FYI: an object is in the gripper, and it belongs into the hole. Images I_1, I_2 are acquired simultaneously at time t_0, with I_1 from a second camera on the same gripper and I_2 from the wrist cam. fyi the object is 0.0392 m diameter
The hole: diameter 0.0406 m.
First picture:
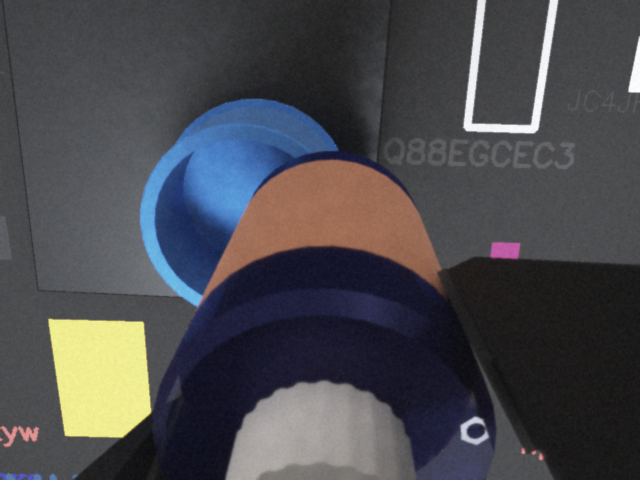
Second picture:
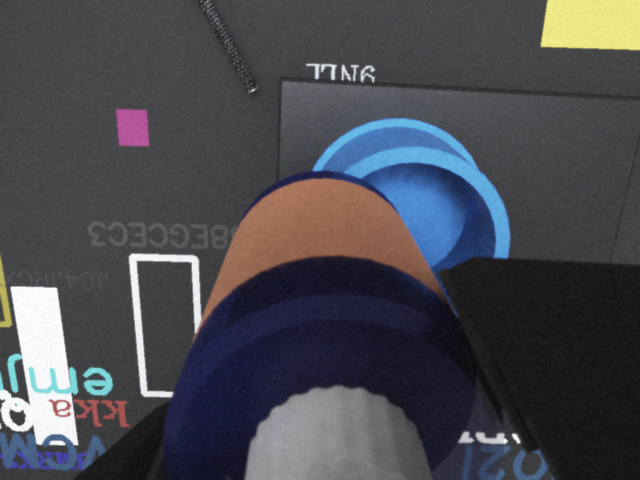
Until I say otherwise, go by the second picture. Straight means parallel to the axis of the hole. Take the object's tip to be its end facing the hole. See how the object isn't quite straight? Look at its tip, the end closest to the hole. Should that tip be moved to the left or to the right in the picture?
Right

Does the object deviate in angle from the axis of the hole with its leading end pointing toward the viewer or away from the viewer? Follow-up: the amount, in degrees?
away, 1°

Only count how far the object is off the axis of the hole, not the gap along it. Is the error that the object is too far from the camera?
No

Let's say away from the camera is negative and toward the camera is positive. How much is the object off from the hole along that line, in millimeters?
+4.4 mm

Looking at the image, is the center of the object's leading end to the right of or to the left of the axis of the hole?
left

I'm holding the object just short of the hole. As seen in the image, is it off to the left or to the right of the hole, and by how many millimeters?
To the left, 19.8 mm
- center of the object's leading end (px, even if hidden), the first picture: [331, 236]
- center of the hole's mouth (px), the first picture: [243, 227]
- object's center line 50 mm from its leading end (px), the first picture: [326, 359]
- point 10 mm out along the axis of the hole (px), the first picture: [236, 242]
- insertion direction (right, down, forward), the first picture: [0.00, -0.34, 0.94]
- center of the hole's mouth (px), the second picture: [408, 248]
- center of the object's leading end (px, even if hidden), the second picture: [321, 254]
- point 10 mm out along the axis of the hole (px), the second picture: [414, 264]
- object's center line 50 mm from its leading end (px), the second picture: [329, 371]
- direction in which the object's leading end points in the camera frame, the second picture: [-0.03, -0.32, 0.95]
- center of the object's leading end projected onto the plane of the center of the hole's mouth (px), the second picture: [321, 247]
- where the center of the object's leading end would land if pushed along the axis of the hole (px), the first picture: [331, 228]
